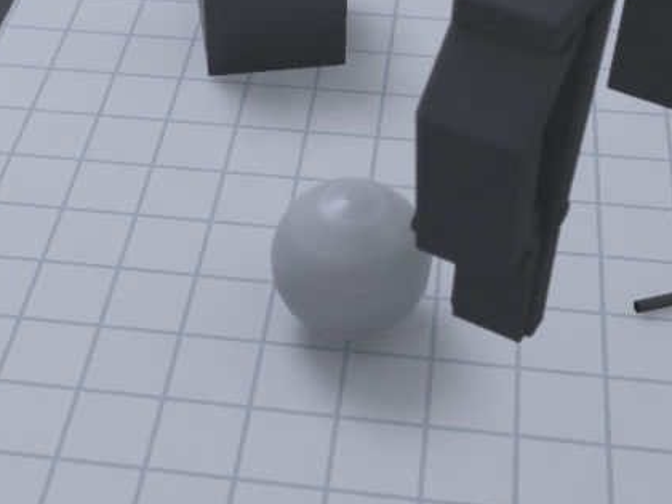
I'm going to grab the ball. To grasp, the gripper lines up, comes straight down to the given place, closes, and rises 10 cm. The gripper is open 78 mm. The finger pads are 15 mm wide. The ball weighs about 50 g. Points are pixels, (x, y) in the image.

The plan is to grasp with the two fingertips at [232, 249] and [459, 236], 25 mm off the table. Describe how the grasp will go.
It's held firmly, and lifts cleanly.
